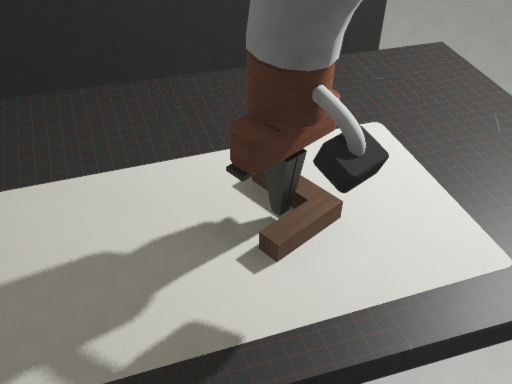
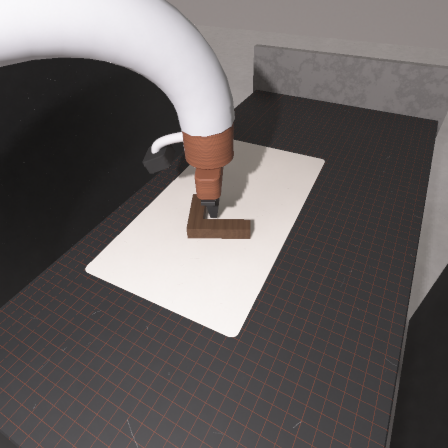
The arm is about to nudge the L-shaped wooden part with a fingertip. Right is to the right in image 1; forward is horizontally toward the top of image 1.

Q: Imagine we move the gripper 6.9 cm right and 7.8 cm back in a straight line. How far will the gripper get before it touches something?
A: About 1.0 cm
